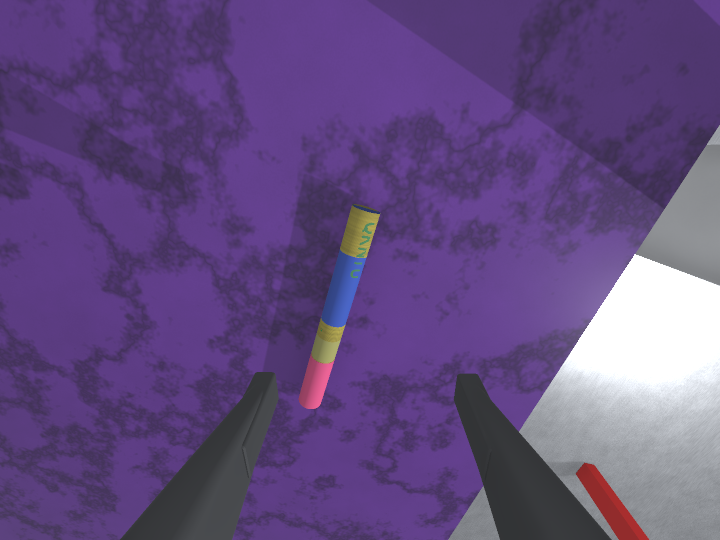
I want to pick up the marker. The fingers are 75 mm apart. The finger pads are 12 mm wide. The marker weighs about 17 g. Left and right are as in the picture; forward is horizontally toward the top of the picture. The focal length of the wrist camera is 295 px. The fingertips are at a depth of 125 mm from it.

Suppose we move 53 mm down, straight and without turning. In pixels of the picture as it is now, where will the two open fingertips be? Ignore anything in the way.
(302, 320) and (429, 321)

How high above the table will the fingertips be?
18 mm

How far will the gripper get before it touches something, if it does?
All the way

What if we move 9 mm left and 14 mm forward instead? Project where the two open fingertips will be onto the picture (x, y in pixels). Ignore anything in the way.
(251, 359) and (436, 360)

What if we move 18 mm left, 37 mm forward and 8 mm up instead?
(208, 318) and (421, 319)

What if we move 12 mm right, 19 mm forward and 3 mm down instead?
(303, 343) and (487, 344)

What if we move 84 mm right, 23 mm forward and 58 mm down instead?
(446, 282) and (578, 283)
